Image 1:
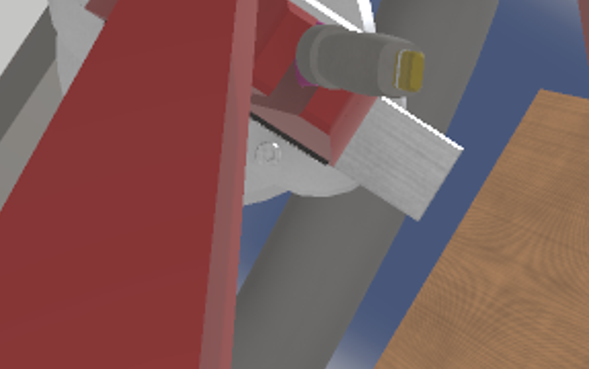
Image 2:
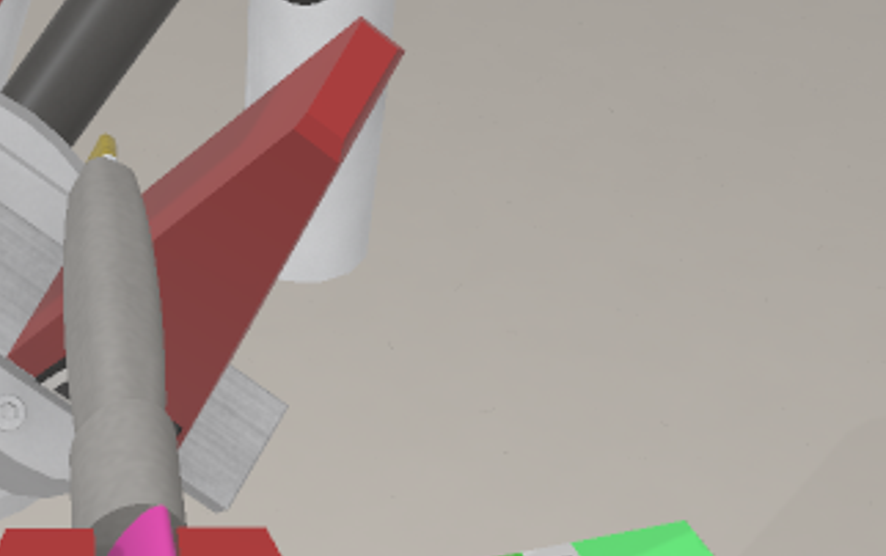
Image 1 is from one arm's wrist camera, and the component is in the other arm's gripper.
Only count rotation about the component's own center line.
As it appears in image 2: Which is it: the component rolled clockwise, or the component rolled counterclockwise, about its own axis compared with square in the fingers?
clockwise

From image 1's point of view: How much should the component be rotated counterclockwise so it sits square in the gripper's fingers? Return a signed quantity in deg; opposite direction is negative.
-27

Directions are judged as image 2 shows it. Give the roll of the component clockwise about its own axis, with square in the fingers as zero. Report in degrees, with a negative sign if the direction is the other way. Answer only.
+27
